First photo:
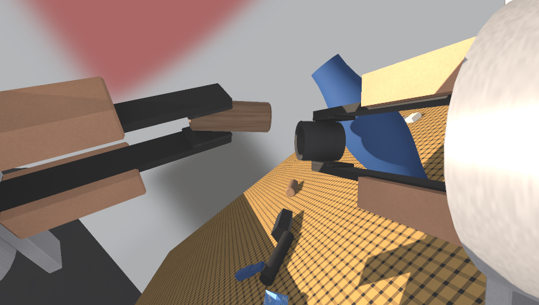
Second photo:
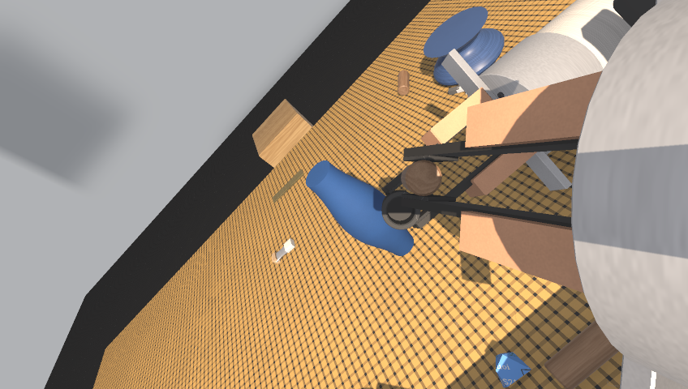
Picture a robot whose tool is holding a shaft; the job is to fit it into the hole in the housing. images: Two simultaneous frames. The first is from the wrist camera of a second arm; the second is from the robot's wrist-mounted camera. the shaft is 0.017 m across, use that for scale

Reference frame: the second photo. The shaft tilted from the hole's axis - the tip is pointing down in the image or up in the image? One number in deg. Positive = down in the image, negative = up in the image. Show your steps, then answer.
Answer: Tip at (415, 177)
30 mm back along its center line: (420, 178)
If it were straight, that would be at (420, 178)
The difference has a component of 0.0 px up in the image
At about 1.96 px/mm, that's 0.0 / 1.96 = 0.0 mm
Its rear end leans asin(0.0 / 30) = 0° that way
Answer: 0
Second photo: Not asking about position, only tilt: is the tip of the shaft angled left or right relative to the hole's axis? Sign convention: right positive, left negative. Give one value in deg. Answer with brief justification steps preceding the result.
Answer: Tip at (415, 177)
30 mm back along its center line: (420, 178)
If it were straight, that would be at (420, 178)
The difference has a component of 0.0 px right
At about 2.01 px/mm, that's 0.0 / 2.01 = 0.0 mm
Its rear end leans asin(0.0 / 30) = 0° that way
Answer: 0
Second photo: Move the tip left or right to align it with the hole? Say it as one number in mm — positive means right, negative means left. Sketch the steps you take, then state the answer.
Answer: Tip at (415, 177), hole at (400, 210)
Gap along the axis ≈ 23.4 mm
Pushed straight in, it lands at (411, 177)
Its miss has a component of 10.5 px right
Scale that way ≈ 1.49 px/mm
Offset = 10.5 / 1.49 = 7.0 mm
Answer: -7.0
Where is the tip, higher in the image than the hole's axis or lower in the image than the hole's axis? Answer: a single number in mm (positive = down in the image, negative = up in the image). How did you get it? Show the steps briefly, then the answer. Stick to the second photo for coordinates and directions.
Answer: Tip at (415, 177), hole at (400, 210)
Gap along the axis ≈ 23.4 mm
Pushed straight in, it lands at (411, 177)
Its miss has a component of 33.2 px up in the image
Scale that way ≈ 1.47 px/mm
Offset = 33.2 / 1.47 = 22.6 mm
Answer: -22.6
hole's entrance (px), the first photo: (299, 140)
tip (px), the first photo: (269, 117)
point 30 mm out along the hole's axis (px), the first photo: (254, 139)
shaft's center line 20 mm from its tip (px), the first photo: (233, 116)
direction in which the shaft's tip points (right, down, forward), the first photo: [0.99, 0.01, 0.15]
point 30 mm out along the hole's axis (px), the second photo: (403, 216)
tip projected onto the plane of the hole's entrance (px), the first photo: (309, 118)
